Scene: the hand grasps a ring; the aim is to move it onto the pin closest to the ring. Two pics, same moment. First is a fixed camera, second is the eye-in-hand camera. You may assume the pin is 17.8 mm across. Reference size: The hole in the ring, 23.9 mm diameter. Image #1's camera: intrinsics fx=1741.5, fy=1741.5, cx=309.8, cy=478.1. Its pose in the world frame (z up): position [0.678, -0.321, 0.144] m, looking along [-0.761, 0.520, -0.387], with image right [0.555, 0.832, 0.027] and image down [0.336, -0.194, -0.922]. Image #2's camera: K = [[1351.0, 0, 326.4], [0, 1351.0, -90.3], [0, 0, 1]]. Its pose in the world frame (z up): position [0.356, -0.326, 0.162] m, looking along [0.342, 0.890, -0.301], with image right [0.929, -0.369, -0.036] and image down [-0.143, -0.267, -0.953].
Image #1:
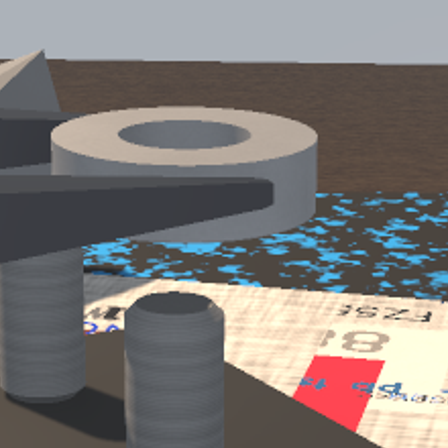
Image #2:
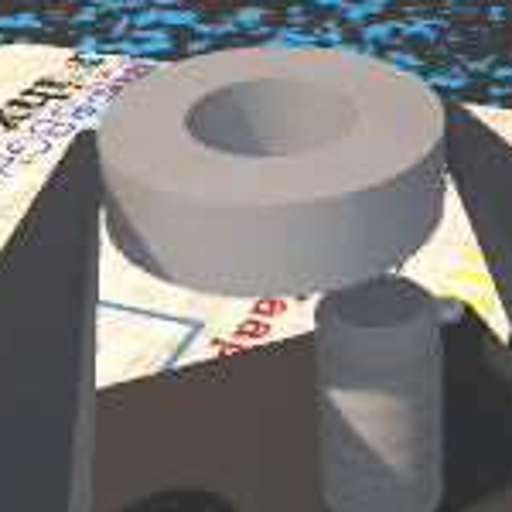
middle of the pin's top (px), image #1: [174, 302]
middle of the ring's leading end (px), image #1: [185, 207]
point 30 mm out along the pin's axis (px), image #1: [173, 133]
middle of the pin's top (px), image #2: [377, 298]
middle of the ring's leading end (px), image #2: [275, 201]
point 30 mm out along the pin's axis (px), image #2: [371, 104]
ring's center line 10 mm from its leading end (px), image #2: [272, 137]
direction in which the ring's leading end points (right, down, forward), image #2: [0.02, 0.95, 0.31]
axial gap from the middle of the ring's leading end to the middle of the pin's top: 13.6 mm
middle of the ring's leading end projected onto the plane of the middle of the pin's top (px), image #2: [279, 285]
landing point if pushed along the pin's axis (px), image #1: [185, 280]

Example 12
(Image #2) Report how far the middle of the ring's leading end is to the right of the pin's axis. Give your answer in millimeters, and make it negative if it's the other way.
-13.8

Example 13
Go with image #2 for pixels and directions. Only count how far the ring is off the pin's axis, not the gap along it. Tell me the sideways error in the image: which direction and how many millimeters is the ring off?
Left, 13.8 mm

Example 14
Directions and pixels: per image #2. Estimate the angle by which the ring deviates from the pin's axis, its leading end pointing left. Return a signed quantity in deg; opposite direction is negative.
1

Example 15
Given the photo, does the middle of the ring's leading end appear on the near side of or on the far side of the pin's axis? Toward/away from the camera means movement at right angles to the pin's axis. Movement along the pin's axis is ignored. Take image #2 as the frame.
far side

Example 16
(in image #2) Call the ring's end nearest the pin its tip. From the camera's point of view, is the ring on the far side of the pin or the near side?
The far side
